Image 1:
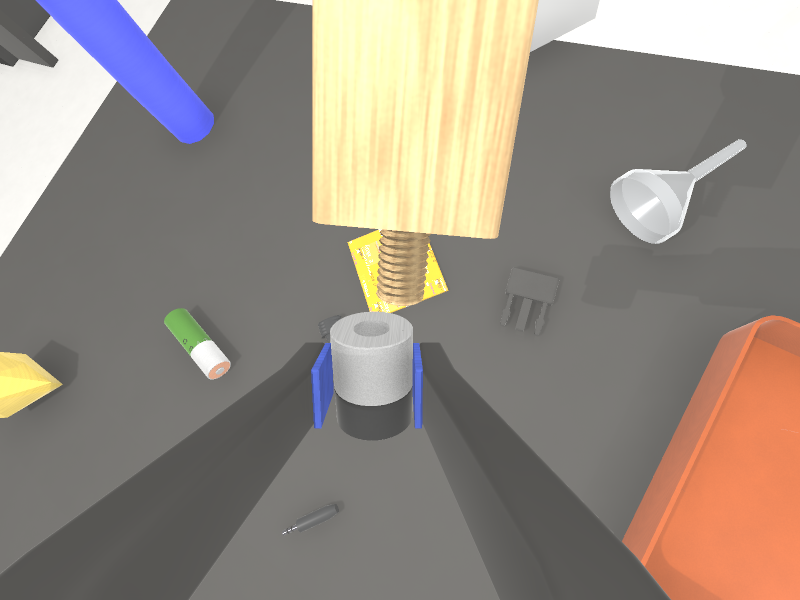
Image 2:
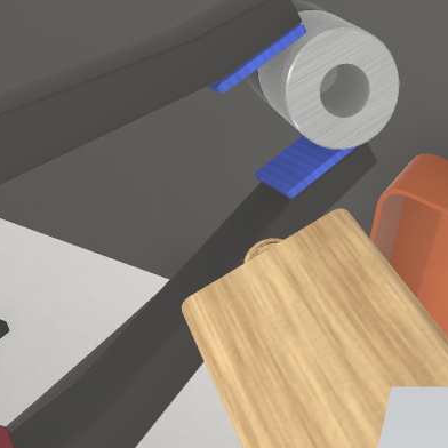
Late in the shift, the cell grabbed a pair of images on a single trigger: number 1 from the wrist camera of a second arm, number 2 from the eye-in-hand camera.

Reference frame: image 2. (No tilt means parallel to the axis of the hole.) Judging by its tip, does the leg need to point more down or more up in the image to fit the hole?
down
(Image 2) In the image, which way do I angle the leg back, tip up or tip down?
Tip down
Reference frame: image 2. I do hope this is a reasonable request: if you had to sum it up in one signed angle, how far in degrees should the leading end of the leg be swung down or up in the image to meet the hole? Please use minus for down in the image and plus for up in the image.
-5.6°
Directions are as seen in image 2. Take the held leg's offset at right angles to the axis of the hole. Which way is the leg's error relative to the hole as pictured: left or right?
Left
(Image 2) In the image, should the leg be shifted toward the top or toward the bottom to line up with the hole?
Toward the top
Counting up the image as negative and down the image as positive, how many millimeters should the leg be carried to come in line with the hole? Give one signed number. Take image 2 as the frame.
-21 mm
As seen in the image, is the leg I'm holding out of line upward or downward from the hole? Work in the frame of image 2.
downward
